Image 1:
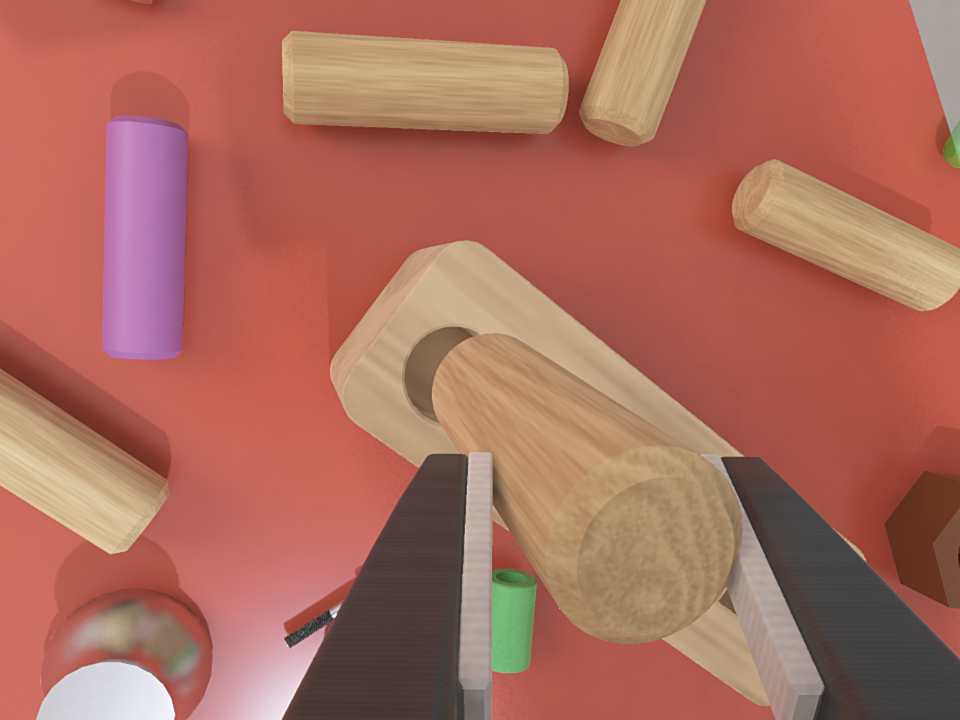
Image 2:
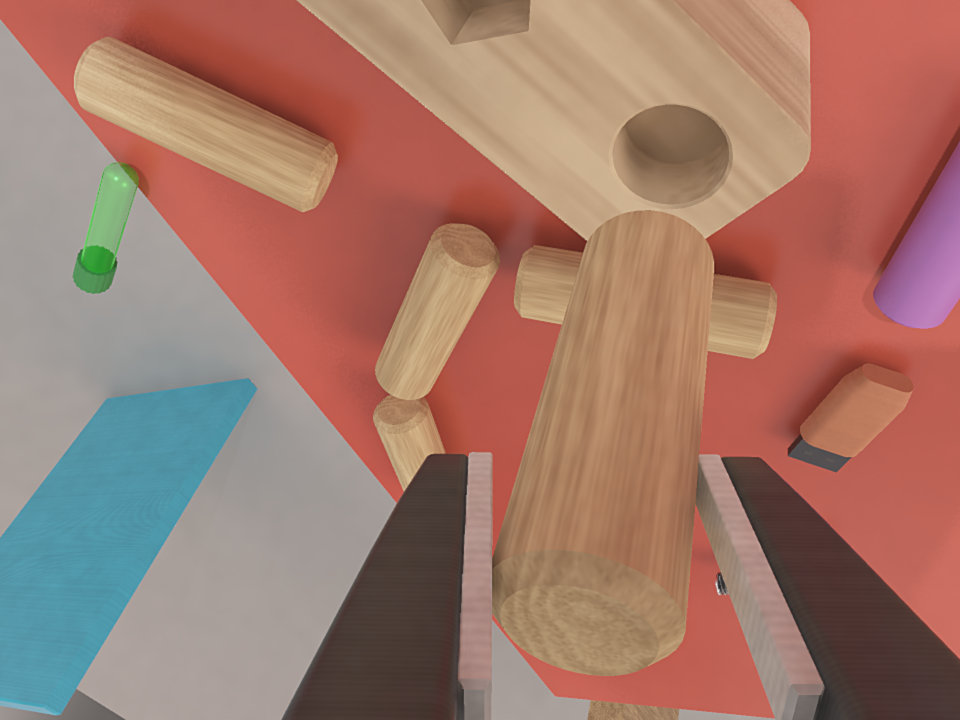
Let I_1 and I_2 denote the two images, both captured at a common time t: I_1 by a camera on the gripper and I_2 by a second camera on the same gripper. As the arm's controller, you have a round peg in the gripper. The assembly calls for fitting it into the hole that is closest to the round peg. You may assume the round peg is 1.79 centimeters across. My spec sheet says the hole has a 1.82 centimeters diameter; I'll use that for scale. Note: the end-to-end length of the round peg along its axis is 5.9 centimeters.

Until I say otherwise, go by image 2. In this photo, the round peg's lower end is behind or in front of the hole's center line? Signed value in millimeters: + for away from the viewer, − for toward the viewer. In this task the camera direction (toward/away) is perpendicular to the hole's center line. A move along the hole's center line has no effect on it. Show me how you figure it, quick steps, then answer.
Image 2: tip at (648,259), hole at (669,158)
Image 1: tip at (487,388), hole at (454,376)
Let g be the gap along the axis, d the offset away from image 2's camera, and s the offset to the right in image 2
s ≈ -0.1 mm
In image 2 it looks 13.8 mm out along the axis: 0.54 g + 0.84 d = 13.8
In image 1 it looks 5.3 mm out along the axis: 0.24 g - 0.5 d - 0.83 s = 5.3
Solving: g = 23.9 mm, d = 1.0 mm
So: 1.0
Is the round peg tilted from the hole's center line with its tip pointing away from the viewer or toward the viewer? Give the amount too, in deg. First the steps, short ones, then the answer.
If it were straight, the round peg would be seen about 39° from end-on
It's seen about 34° from end-on
Its rear end leans 39 - 34 = 5° toward the viewer, so its tip points away from the viewer
So: away, 5 degrees
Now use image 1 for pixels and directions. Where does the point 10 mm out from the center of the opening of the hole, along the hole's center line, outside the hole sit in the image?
(466,383)
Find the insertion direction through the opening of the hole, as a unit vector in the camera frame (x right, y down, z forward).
[-0.23, -0.10, 0.97]
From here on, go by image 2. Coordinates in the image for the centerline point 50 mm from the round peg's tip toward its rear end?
(593,550)
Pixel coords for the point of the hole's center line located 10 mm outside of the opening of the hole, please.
(661,195)
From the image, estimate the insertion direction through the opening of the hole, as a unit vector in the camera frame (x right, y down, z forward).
[0.27, -0.71, 0.65]
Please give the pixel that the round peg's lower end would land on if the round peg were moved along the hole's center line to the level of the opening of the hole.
(667,164)
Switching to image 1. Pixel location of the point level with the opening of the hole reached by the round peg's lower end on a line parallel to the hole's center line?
(455,370)
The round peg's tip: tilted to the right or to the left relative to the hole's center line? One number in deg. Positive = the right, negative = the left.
0
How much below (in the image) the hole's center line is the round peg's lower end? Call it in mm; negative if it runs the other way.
-1.0
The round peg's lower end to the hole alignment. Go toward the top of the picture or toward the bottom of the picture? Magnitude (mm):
down, 1.0 mm
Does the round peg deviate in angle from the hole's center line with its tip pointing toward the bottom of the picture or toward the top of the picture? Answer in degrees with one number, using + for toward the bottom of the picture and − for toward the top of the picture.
-6
